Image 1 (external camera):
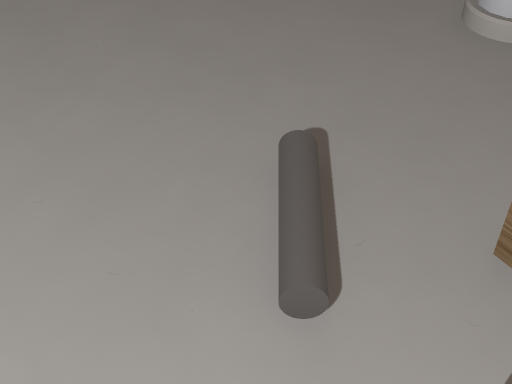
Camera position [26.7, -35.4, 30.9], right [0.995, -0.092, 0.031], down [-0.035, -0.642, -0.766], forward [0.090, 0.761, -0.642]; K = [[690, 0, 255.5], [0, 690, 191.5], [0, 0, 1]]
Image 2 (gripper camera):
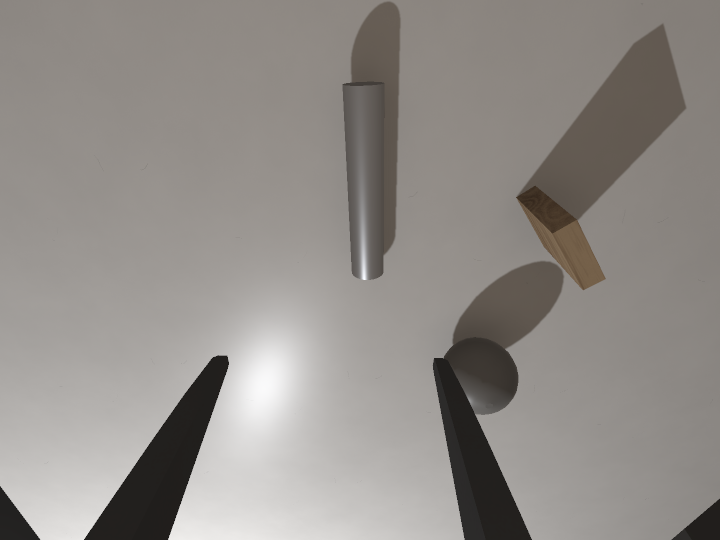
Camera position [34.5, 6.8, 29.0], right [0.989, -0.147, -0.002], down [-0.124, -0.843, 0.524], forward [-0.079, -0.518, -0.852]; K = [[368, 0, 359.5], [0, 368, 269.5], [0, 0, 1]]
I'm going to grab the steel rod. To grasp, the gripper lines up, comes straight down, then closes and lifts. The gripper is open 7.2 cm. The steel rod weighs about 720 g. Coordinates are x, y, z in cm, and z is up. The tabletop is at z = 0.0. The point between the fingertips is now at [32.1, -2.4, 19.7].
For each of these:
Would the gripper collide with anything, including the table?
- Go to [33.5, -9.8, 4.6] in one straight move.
No.
